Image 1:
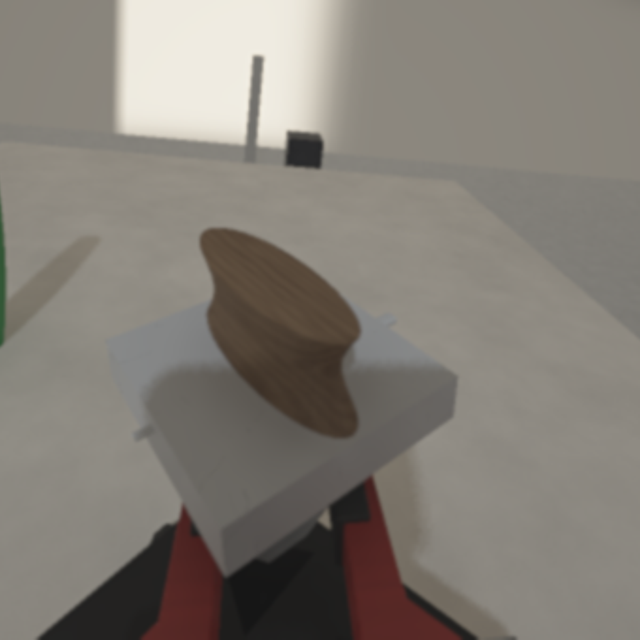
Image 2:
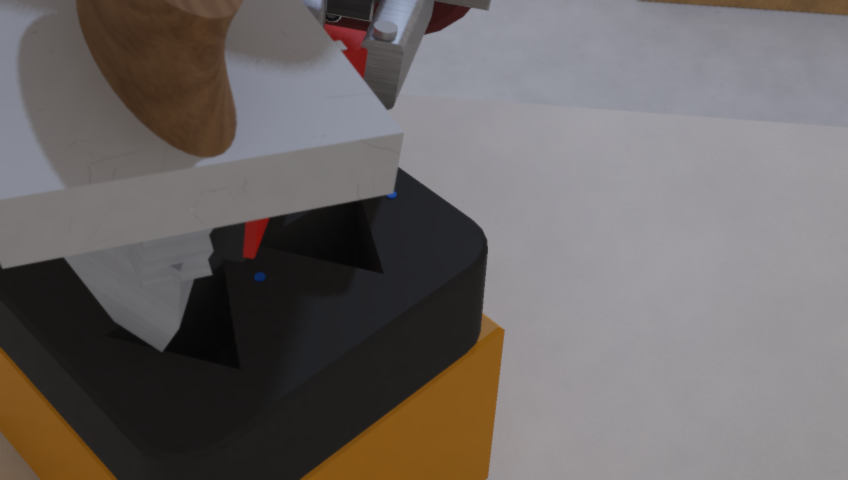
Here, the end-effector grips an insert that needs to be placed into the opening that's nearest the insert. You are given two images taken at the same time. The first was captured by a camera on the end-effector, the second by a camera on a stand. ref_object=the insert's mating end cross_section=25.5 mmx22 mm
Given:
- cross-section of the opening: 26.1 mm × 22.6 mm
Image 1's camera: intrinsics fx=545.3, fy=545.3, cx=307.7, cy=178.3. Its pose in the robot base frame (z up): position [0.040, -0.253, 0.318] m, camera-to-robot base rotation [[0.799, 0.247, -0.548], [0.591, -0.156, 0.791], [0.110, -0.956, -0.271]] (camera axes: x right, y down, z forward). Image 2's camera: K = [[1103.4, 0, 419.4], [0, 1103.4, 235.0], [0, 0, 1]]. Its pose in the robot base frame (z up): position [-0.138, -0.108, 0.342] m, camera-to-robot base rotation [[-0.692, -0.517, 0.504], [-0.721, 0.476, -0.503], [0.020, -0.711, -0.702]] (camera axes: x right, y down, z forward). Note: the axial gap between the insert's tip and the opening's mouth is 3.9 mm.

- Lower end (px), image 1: (280, 538)
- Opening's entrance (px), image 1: (258, 570)
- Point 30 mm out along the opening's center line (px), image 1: (270, 469)
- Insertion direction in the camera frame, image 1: [-0.11, 0.96, 0.27]
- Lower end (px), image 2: (150, 326)
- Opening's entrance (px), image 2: (189, 321)
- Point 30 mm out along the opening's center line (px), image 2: (166, 198)
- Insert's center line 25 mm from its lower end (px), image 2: (151, 216)
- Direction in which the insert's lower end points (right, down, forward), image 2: [-0.16, 0.75, 0.64]
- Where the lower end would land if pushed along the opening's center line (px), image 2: (154, 341)
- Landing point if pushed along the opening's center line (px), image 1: (279, 550)
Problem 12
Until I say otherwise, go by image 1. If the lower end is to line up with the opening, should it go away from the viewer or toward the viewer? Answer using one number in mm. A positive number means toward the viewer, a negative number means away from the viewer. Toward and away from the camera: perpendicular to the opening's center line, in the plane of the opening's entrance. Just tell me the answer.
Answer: 5.8
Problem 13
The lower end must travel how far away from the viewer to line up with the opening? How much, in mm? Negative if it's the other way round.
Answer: -5.8
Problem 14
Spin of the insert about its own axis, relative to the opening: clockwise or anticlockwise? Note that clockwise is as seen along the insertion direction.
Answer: Clockwise
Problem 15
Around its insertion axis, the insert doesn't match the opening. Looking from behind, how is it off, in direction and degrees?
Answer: Clockwise by 17°
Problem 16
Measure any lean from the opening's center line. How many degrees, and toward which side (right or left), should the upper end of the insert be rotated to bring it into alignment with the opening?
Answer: 7° to the right
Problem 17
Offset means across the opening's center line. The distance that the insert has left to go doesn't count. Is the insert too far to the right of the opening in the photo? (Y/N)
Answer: Y
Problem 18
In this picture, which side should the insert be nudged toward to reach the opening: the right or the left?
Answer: It should be nudged toward the left.
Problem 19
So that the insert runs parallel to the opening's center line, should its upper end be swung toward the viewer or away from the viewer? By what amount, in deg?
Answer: Away, 6°
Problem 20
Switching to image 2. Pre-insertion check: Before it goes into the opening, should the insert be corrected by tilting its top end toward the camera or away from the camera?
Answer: Its top end should be tilted 2° toward the camera.
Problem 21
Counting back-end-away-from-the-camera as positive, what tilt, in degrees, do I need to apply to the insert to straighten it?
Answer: -2 degrees
